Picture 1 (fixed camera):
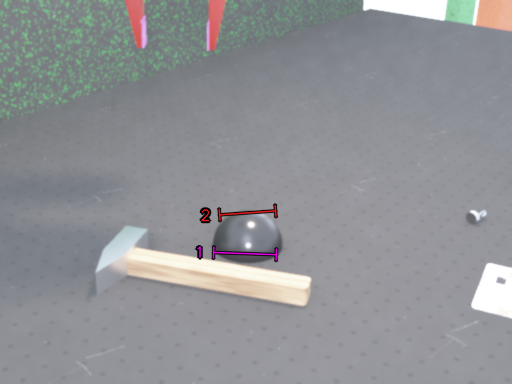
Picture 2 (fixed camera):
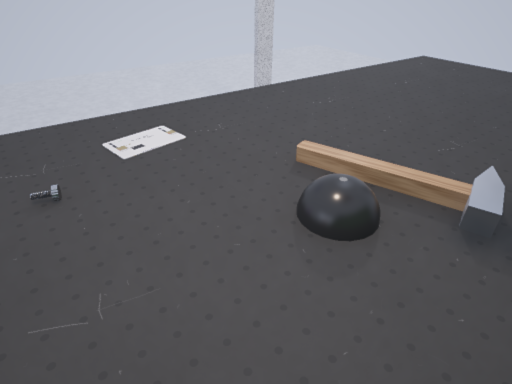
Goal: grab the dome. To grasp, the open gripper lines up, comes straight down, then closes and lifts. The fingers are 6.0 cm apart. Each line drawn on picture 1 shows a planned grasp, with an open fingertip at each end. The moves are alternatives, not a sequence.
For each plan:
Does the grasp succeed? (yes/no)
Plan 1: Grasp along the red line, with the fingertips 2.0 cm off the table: no
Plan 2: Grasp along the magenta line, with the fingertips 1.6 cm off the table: no
